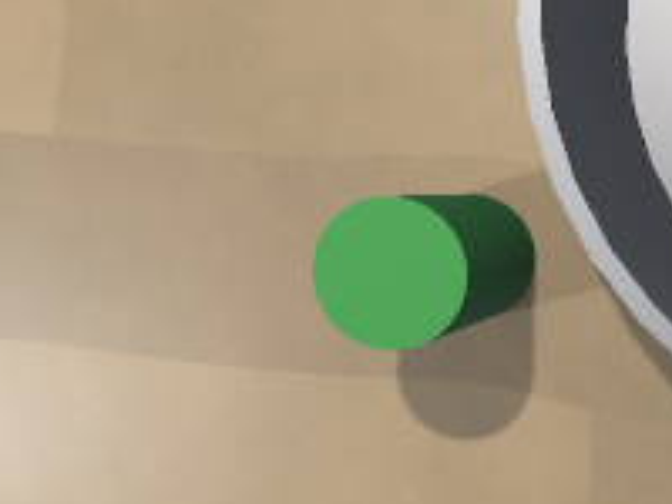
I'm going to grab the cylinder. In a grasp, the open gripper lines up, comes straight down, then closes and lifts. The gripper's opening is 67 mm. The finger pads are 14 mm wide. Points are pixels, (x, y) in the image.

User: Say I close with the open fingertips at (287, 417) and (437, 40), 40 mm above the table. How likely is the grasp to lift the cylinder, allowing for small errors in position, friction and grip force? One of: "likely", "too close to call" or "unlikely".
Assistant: too close to call
